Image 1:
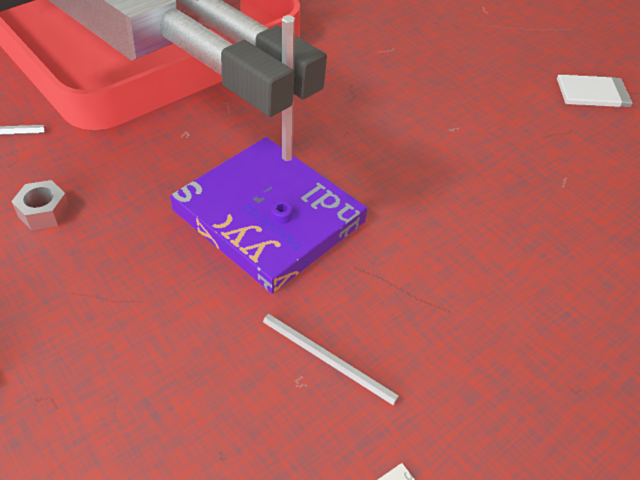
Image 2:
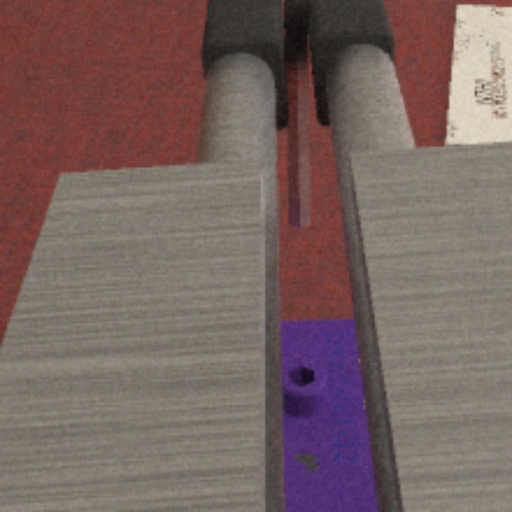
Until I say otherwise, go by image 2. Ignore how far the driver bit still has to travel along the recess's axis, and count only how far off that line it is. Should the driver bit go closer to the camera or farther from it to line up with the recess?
Closer
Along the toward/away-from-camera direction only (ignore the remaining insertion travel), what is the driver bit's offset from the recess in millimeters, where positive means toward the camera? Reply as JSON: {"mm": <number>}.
{"mm": -3}
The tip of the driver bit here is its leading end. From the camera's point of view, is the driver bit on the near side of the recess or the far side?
The far side.
